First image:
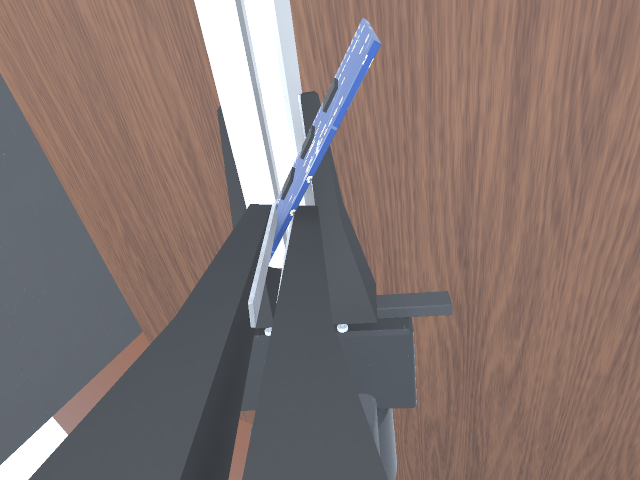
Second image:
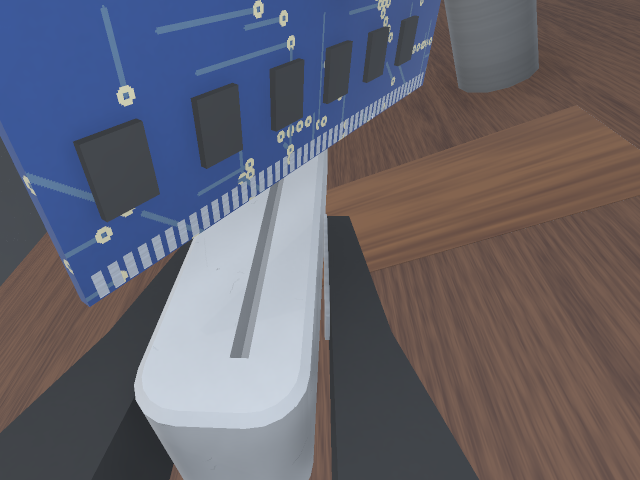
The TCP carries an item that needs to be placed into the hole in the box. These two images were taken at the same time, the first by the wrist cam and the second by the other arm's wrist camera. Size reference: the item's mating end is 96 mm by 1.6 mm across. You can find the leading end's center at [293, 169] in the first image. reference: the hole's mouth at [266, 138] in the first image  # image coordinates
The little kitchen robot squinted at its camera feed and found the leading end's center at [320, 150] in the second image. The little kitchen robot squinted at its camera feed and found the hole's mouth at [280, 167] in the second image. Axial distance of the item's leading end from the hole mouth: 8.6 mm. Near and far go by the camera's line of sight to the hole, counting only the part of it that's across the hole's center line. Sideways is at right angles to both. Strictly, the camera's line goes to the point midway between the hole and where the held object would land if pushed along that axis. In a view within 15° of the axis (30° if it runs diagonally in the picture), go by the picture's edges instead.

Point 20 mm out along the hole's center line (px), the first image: [253, 163]
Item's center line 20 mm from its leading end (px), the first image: [287, 199]
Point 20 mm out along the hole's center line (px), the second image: [273, 74]
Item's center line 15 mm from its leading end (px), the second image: [325, 69]
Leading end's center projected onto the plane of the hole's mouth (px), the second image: [320, 188]
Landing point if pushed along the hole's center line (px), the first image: [296, 158]

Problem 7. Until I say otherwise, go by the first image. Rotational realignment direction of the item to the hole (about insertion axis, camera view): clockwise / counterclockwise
counterclockwise

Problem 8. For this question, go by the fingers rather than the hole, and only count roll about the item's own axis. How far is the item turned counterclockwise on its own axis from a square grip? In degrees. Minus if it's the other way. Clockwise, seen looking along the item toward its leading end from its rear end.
-24

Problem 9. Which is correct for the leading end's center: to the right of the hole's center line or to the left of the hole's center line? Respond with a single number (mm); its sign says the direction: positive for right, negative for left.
11.9

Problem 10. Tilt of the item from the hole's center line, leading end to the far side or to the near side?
Far side

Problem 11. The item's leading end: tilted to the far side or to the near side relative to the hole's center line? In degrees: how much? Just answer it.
Far side, 2 degrees

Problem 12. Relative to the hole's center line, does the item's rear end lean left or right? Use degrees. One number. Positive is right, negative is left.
3

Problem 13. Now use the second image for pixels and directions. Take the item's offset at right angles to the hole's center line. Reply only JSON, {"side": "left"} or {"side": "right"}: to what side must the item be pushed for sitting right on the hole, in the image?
{"side": "left"}

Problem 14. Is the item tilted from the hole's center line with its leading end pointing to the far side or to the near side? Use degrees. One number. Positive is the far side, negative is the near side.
0
